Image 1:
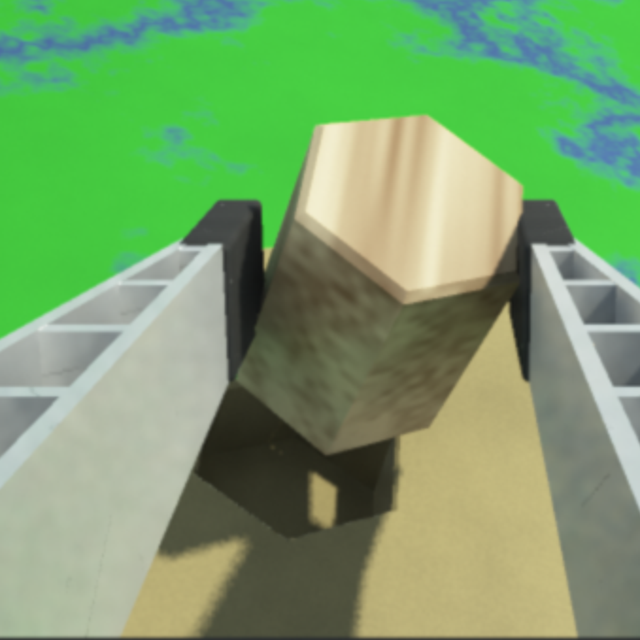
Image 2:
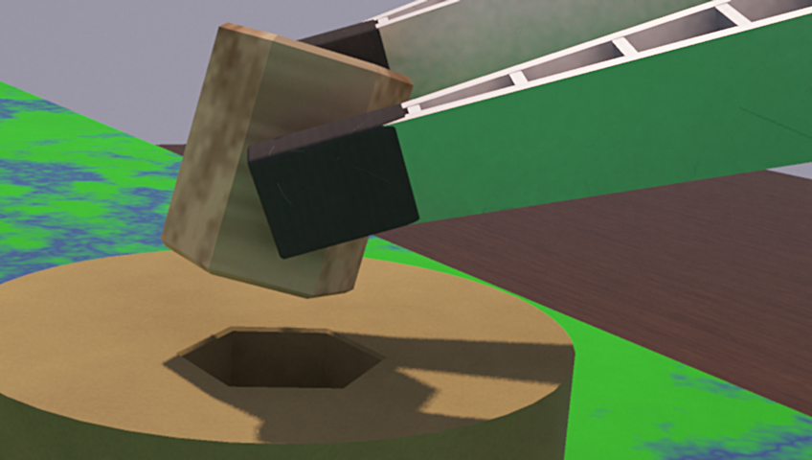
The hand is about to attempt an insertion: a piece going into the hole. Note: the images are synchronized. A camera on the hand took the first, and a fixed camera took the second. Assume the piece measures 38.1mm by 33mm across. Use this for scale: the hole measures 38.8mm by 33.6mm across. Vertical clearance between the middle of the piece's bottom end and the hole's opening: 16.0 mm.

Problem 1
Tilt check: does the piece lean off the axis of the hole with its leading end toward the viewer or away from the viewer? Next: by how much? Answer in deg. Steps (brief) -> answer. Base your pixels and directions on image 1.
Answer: If it were straight, the piece would be seen about 49° from end-on
It's seen about 36° from end-on
Its rear end leans 49 - 36 = 13° toward the viewer, so its leading end points away from the viewer
Answer: 13° away
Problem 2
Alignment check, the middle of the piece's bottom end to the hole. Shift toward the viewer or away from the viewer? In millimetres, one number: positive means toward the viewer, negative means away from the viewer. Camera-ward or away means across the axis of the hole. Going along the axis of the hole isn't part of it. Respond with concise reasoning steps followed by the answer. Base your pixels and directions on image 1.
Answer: Image 1: leading end at [340, 361], hole at [301, 446]
Image 2: leading end at [256, 270], hole at [283, 355]
Let g be the gap along the axis, d the offset away from image 1's camera, and s the offset to the right in image 1
s ≈ 2.3 mm
In image 1 it looks 15.3 mm out along the axis: 0.69 g + 0.72 d - 0.01 s = 15.3
In image 2 it looks -5.8 mm across the axis (right is positive): -1.0 d + 0.05 s = -5.8
Solving: g = 16.0 mm, d = 5.9 mm
Answer: +5.9
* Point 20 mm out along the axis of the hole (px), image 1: [325, 362]
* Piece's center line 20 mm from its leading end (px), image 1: [372, 292]
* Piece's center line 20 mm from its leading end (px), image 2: [285, 170]
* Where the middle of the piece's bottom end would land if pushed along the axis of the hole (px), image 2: [253, 349]
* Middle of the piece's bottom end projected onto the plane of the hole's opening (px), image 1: [320, 426]
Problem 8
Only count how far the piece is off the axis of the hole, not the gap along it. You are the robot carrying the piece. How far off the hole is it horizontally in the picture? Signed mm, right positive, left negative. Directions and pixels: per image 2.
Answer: -5.7 mm
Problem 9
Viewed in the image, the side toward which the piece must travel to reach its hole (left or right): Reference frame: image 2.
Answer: Right
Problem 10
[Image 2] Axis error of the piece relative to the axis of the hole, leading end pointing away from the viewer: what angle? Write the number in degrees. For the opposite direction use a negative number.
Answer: -5
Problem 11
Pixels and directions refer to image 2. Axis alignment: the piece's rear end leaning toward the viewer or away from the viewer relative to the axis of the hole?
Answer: Away
